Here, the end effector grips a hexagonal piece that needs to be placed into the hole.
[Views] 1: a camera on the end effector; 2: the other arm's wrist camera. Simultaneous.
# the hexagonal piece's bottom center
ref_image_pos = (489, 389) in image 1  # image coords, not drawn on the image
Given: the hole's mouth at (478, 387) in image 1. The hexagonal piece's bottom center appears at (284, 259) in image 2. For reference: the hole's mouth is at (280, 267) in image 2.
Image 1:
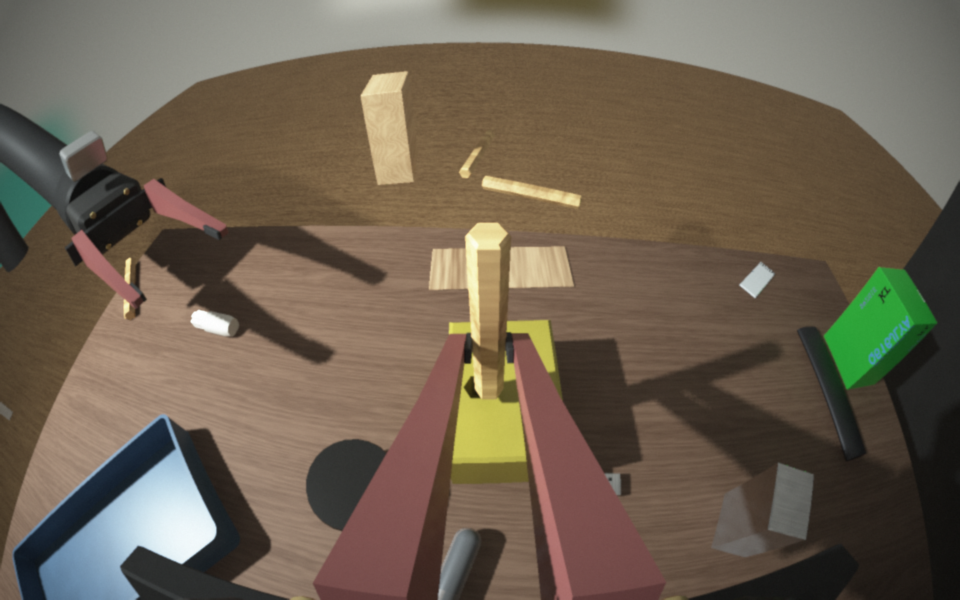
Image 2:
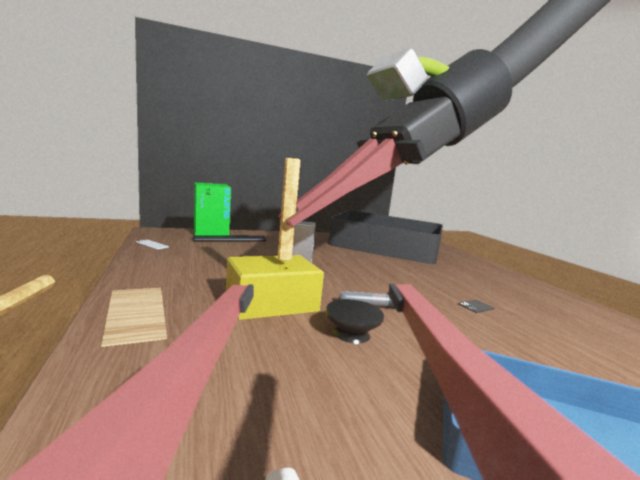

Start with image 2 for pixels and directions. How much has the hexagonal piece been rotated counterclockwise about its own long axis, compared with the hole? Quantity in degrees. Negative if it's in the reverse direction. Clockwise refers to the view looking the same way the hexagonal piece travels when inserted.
-1
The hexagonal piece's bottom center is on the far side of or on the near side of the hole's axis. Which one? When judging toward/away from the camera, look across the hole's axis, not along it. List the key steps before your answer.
Image 2: bottom at (284, 259), hole at (280, 267)
Image 1: bottom at (489, 389), hole at (478, 387)
Let g be the gap along the axis, d the offset away from image 2's camera, and s the offset to the right in image 2
s ≈ 2.6 mm
In image 2 it looks 8.2 mm out along the axis: 0.95 g + 0.31 d = 8.2
In image 1 it looks 5.0 mm across the axis (right is positive): 0.92 d - 0.4 s = 5.0
Solving: g = 6.5 mm, d = 6.6 mm
So: Far side
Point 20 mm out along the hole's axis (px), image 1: (476, 365)
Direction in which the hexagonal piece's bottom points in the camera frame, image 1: [0.02, 0.66, 0.75]
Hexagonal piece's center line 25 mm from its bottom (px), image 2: (286, 233)
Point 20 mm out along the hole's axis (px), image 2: (282, 246)
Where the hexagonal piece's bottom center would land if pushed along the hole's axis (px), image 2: (283, 265)
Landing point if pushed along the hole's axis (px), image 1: (489, 395)
